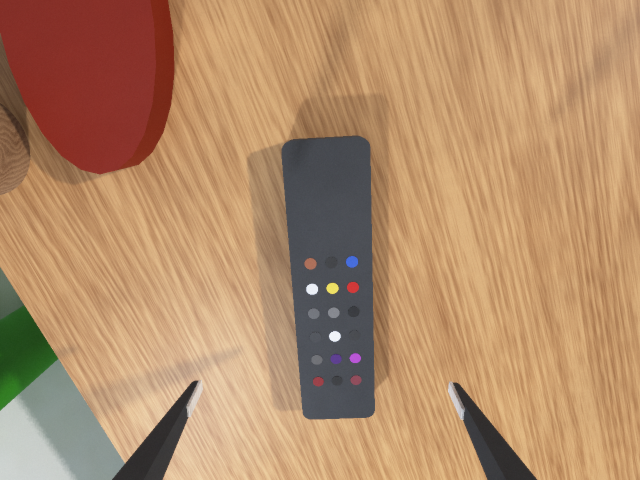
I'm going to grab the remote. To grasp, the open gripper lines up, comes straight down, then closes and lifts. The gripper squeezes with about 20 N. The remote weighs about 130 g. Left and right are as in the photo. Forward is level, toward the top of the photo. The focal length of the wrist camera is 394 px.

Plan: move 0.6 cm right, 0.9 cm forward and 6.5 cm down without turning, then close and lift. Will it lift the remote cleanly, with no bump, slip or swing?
No

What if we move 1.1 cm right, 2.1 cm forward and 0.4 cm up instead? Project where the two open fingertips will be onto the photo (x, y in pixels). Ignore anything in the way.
[221, 345] and [483, 347]

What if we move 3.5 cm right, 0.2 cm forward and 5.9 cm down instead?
[296, 315] and [480, 315]
